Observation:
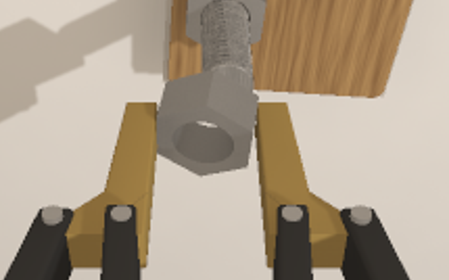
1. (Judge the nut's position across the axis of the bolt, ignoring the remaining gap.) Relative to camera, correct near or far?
Far

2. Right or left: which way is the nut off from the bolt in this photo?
It's off to the left.

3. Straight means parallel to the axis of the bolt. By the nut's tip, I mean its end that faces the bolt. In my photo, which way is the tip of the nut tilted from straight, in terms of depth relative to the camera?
Toward the camera

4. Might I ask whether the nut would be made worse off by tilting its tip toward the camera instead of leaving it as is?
Yes

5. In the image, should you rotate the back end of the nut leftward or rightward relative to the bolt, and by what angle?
Rightward, 8.8°
